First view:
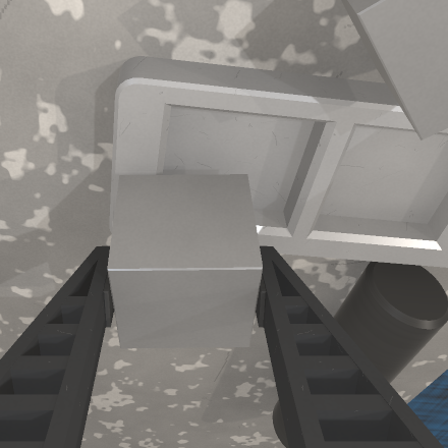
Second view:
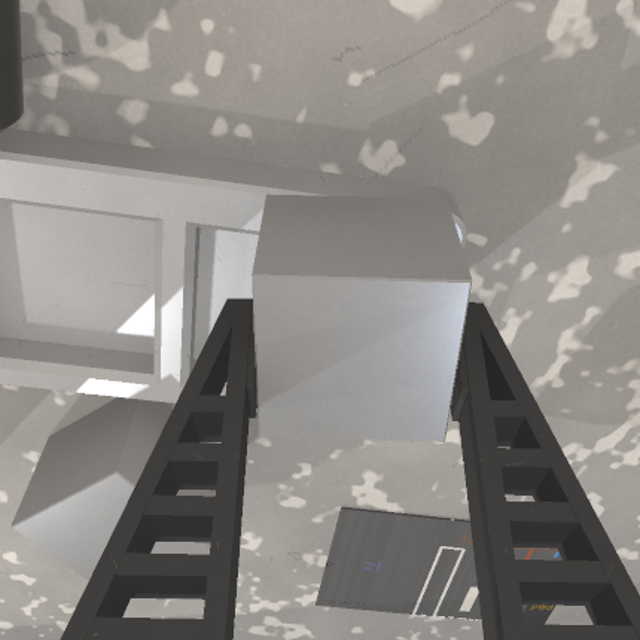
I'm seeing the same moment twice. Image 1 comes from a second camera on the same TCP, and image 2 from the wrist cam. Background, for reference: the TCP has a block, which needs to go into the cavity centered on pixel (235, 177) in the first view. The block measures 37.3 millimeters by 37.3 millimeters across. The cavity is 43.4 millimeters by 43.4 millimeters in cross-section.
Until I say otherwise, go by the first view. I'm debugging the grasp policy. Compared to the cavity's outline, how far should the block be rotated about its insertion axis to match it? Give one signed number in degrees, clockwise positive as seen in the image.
7°
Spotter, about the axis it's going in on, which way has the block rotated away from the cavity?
Counterclockwise
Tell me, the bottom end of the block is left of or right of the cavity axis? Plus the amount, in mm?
Left, 16.5 mm
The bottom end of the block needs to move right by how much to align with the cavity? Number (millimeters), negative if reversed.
16.5
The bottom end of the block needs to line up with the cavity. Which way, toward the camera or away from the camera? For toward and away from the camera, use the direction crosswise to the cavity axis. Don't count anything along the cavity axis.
Toward
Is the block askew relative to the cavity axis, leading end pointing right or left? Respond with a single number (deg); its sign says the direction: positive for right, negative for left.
-1
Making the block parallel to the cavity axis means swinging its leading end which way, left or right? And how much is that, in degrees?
Right, 1°
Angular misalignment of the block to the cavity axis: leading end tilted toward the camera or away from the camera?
Toward
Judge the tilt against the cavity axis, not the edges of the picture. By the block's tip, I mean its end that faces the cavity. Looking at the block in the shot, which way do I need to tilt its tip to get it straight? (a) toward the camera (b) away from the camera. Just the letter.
b
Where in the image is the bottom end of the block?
(183, 217)
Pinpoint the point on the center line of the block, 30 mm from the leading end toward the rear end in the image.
(185, 301)
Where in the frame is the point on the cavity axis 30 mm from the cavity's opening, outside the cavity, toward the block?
(245, 257)
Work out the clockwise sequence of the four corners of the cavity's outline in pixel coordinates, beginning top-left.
(171, 110), (327, 126), (288, 232), (156, 221)
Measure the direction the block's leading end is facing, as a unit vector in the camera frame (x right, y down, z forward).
[-0.01, -0.64, 0.77]
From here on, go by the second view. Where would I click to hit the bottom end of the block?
(352, 274)
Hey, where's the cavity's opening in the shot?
(283, 324)
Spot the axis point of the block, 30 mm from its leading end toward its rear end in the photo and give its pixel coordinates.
(355, 355)
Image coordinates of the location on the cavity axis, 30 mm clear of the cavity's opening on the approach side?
(277, 410)
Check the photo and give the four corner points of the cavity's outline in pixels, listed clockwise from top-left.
(194, 231), (392, 256), (357, 402), (187, 383)
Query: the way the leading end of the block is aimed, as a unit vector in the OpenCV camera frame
[0.02, -0.59, 0.81]
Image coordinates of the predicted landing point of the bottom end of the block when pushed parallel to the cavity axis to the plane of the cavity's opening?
(352, 270)
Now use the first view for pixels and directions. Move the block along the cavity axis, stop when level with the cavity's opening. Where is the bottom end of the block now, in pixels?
(183, 213)
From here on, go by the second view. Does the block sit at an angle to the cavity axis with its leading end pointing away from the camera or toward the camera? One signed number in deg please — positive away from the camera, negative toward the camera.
2
